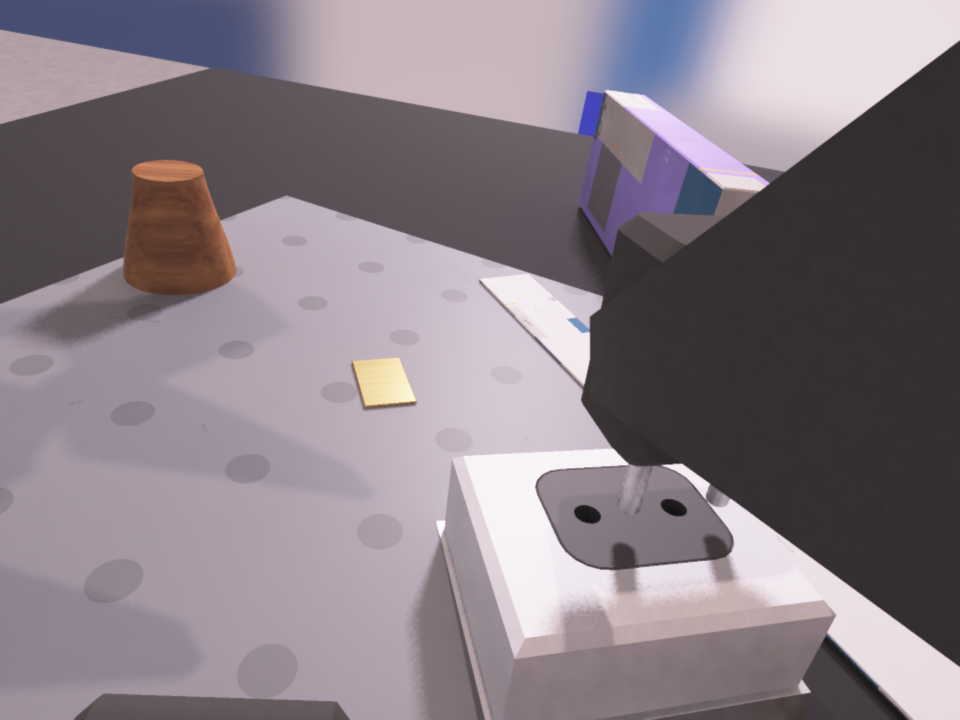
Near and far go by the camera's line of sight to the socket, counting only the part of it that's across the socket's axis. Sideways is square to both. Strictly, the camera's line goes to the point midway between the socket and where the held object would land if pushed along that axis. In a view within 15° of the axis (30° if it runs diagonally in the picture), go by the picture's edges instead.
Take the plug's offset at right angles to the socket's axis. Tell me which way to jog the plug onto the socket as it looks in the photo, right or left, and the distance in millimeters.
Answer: Left, 7.0 millimeters
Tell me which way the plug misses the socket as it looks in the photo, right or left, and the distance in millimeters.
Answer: Right, 7.0 millimeters
